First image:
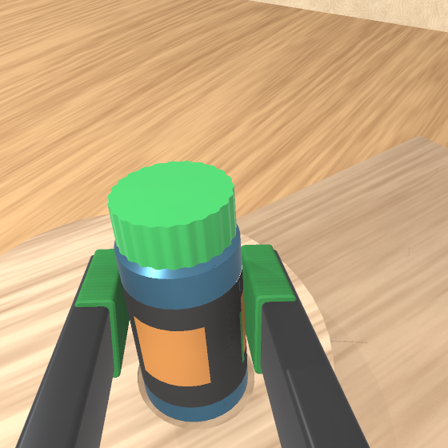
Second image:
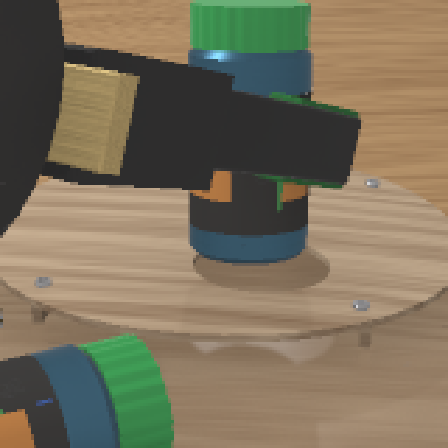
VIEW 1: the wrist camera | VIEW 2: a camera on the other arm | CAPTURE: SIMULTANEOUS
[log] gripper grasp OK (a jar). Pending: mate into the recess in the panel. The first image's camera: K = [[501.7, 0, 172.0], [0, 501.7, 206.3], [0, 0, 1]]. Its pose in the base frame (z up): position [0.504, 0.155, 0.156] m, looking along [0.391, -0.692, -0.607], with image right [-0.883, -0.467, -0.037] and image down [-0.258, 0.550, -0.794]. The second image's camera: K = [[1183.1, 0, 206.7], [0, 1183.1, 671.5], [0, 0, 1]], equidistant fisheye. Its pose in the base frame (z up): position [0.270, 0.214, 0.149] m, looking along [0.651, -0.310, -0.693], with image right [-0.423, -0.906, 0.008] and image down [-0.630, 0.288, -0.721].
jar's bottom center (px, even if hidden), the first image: (196, 379)
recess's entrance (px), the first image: (195, 373)
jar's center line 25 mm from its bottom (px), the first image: (188, 323)
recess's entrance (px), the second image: (261, 263)
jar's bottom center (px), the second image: (248, 249)
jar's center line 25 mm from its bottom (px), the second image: (249, 163)
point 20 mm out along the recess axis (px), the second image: (264, 199)
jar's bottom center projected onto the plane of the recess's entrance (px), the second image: (247, 271)
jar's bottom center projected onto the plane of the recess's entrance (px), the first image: (196, 391)
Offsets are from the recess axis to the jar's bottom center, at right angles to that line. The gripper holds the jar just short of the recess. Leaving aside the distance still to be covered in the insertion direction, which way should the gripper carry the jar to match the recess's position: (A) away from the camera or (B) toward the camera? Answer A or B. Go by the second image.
A
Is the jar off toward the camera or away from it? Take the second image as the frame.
toward
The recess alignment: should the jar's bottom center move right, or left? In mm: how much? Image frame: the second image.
right, 3.9 mm
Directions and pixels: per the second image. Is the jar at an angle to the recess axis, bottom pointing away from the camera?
no
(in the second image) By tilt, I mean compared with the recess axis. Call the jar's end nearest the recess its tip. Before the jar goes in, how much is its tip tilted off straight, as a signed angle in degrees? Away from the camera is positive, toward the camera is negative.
-7°
